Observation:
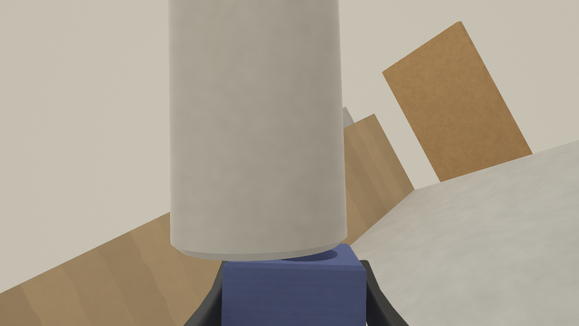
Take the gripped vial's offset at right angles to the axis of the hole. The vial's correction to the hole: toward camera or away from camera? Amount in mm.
Away from camera, 64.0 mm.
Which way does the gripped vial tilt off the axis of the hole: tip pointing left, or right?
Right
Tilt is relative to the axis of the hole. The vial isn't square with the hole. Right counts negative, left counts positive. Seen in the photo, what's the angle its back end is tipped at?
3°
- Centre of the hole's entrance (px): (299, 252)
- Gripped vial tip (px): (260, 243)
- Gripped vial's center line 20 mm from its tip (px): (257, 97)
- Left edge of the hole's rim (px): (261, 252)
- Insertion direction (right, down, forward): [-0.02, 1.00, -0.05]
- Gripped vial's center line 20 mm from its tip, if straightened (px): (263, 97)
